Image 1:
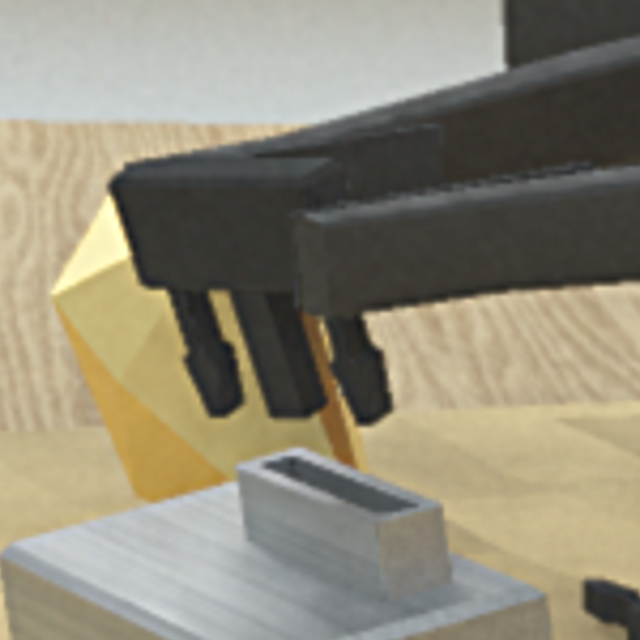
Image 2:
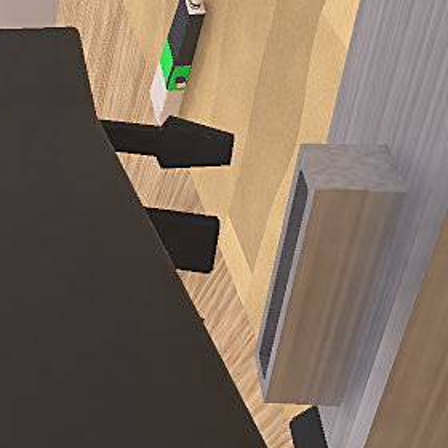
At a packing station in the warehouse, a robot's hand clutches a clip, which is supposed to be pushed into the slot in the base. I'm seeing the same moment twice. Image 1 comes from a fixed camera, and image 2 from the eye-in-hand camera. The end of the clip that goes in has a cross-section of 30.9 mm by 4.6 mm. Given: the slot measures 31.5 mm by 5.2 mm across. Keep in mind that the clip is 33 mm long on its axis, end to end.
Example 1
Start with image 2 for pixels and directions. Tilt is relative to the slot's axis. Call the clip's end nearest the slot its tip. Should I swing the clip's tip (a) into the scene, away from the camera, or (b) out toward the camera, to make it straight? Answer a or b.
a
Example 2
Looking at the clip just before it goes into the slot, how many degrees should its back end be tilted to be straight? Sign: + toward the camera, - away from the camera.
+8°
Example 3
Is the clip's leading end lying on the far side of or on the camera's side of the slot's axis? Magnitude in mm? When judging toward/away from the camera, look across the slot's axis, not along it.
Camera's side, 2.0 mm
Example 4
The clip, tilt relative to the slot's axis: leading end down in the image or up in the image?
Down
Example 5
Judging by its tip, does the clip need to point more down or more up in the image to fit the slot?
up
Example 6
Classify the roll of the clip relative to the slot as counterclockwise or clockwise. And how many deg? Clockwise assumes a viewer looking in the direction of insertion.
Counterclockwise, 19°
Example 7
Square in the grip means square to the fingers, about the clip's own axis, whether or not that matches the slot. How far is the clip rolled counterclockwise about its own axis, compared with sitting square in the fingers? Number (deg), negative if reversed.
19
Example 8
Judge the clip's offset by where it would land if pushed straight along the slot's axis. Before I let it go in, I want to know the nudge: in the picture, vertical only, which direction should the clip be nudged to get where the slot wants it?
Down
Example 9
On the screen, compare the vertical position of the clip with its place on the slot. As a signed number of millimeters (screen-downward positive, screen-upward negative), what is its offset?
-4.2 mm
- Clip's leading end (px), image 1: (300, 413)
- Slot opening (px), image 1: (336, 484)
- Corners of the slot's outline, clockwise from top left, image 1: (256, 464), (292, 454), (420, 505), (381, 516)
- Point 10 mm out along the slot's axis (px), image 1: (324, 405)
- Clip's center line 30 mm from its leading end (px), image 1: (226, 188)
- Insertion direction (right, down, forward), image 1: [0.16, 0.98, 0.14]
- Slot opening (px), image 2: (281, 281)
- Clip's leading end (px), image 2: (216, 245)
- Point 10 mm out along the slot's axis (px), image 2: (199, 278)
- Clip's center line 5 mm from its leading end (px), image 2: (175, 239)
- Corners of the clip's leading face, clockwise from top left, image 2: (234, 133), (234, 141), (199, 352), (201, 338)
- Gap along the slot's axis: 8.3 mm
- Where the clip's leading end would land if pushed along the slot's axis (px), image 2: (286, 247)
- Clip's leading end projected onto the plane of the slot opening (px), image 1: (309, 479)
